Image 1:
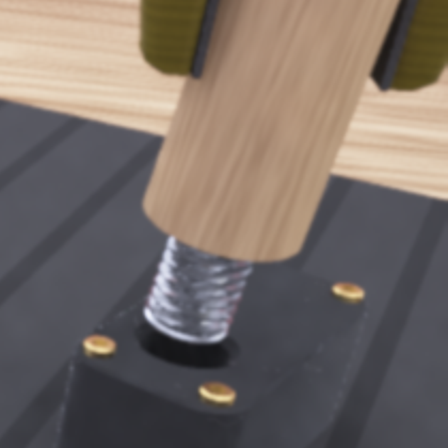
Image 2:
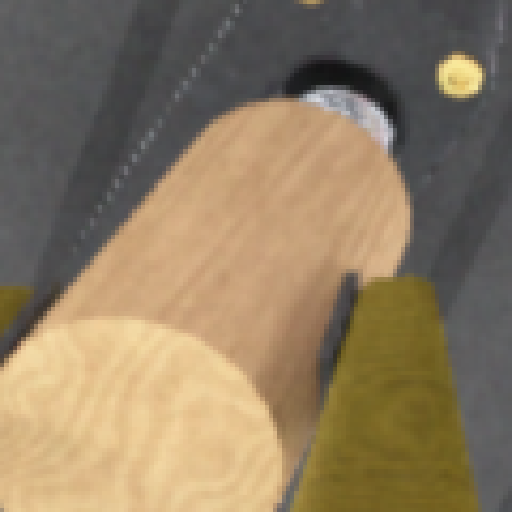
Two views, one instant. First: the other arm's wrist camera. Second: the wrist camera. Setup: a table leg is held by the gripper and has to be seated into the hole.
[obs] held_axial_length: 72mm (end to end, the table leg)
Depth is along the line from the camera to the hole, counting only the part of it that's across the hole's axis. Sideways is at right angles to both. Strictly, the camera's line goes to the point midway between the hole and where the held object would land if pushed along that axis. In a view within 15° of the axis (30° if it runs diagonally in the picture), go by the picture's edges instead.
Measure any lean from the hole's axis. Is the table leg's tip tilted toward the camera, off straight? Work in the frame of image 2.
No.
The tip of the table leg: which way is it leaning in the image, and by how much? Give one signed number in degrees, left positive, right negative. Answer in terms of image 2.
-6°
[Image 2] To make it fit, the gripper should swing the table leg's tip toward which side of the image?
Left
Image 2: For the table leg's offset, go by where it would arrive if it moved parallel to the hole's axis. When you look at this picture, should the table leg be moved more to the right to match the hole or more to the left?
left
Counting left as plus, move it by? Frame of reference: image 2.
1.5 mm
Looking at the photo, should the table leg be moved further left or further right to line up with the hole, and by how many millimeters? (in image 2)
Further left, 1.5 mm
